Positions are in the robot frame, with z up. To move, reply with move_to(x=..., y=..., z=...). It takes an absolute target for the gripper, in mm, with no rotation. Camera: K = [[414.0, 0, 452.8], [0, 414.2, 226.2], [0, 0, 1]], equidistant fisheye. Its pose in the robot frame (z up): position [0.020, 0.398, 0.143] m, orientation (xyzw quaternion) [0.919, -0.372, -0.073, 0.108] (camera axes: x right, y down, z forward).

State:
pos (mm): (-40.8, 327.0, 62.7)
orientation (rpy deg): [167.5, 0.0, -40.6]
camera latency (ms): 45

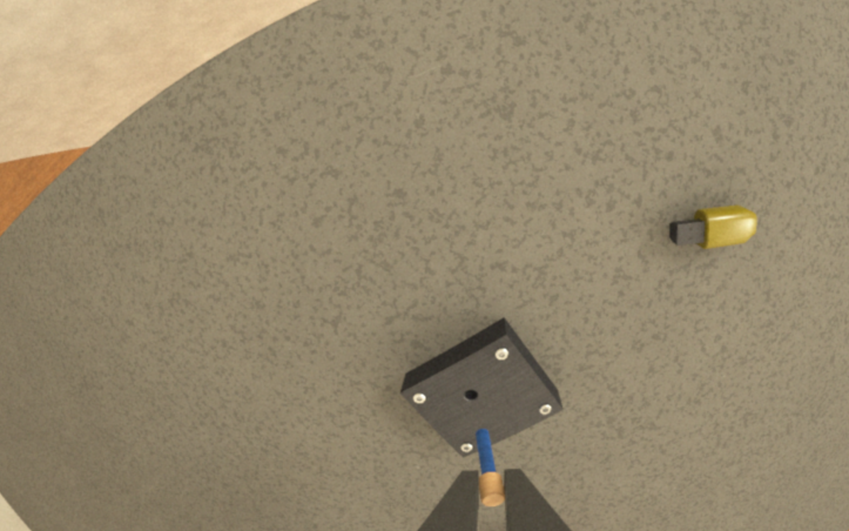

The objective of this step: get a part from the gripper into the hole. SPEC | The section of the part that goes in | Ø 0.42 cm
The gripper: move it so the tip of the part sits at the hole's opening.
move_to(x=-48.8, y=324.4, z=33.2)
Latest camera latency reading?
45 ms
